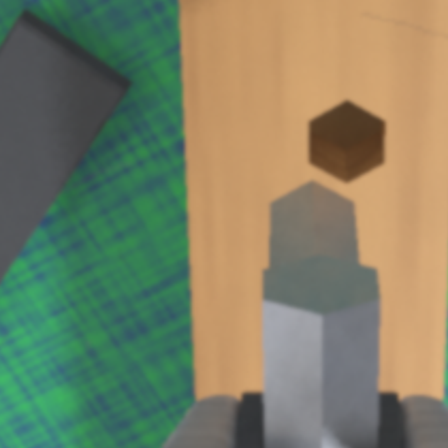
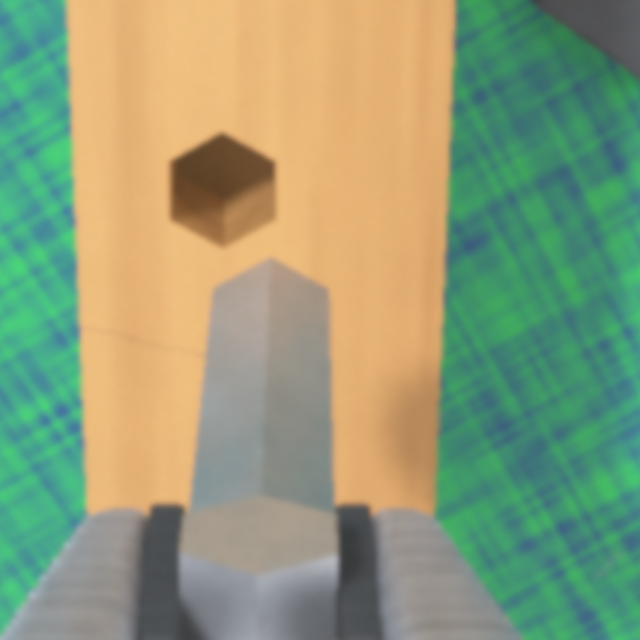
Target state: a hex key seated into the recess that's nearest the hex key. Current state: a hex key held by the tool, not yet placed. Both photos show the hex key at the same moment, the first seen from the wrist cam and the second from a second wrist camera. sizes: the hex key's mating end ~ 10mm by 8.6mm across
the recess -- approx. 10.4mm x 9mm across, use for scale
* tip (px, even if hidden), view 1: (312, 222)
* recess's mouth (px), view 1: (347, 142)
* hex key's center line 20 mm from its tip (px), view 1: (315, 312)
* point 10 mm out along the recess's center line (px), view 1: (348, 172)
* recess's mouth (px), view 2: (222, 190)
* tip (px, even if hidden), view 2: (270, 317)
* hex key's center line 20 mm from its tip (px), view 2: (266, 425)
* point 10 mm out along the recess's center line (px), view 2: (220, 234)
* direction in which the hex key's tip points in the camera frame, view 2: [0.02, -0.44, 0.90]
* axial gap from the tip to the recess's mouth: 26 mm
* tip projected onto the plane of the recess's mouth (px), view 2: (269, 195)
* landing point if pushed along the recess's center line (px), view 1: (313, 139)

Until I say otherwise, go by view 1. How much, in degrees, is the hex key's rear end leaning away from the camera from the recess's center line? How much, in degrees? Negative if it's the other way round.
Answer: 3

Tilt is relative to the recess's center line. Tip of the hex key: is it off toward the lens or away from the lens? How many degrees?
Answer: Toward the lens, 3°

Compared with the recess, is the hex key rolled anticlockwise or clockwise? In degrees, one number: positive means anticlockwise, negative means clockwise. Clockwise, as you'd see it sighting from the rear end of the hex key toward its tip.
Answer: 0

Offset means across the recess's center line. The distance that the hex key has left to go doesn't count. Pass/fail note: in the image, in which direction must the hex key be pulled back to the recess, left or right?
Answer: Right

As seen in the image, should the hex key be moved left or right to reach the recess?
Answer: Right
